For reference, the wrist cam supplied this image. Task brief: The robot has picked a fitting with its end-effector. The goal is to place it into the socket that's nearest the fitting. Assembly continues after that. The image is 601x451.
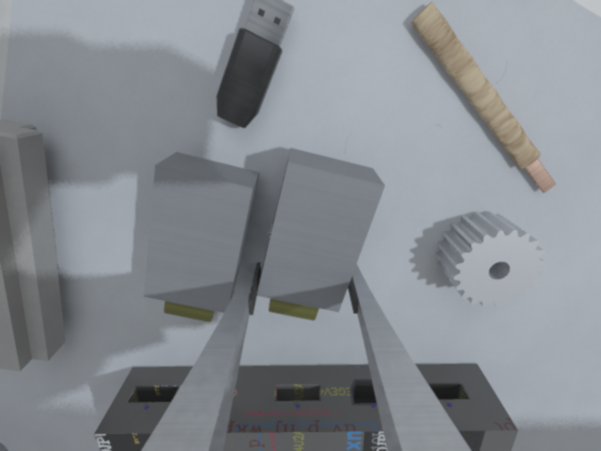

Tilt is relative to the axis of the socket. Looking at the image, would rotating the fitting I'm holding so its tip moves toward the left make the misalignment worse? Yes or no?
Yes

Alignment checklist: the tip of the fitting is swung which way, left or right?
left

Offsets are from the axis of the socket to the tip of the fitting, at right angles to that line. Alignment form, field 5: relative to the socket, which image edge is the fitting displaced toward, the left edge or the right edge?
Left edge

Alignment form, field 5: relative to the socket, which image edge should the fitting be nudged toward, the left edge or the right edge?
Right edge

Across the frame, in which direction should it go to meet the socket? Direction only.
right

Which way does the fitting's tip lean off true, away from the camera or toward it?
Away

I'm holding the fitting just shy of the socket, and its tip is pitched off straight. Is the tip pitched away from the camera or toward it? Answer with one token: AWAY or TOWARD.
AWAY

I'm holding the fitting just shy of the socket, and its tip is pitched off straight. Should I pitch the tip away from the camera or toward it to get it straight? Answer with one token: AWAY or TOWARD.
TOWARD

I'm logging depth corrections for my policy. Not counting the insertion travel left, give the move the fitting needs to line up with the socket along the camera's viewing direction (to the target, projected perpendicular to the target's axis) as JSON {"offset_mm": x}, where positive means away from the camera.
{"offset_mm": -1.4}

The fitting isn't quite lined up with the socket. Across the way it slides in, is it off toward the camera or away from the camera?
away

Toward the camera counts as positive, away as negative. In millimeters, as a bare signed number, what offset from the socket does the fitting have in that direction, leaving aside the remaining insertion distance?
-1.4
